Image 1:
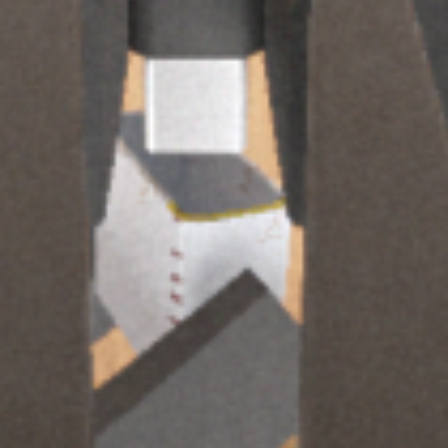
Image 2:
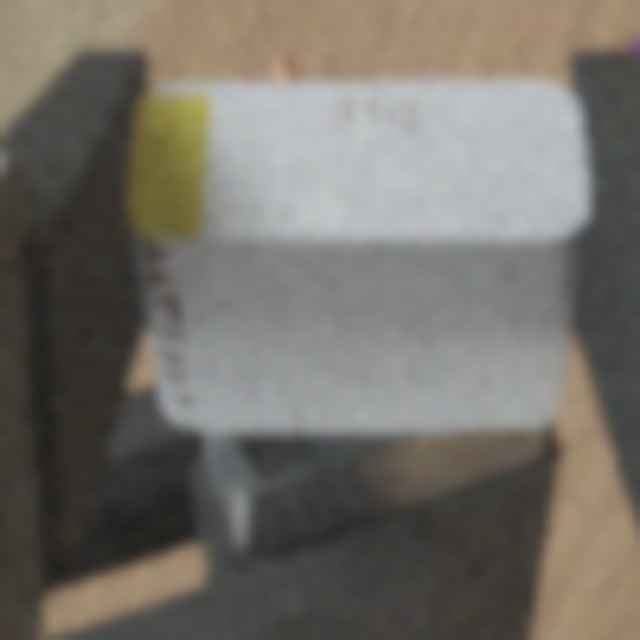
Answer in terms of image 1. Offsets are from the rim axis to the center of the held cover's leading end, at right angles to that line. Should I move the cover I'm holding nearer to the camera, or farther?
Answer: I should move it farther.
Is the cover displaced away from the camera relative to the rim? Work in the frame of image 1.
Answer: No
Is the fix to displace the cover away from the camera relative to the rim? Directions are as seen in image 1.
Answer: Yes
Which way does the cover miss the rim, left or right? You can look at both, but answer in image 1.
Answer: left
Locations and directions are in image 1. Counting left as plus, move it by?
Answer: -1 mm
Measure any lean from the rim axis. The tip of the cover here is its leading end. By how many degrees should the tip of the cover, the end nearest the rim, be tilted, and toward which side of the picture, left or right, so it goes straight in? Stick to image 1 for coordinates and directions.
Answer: 1.8° to the left
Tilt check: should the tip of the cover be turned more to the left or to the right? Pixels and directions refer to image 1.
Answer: left
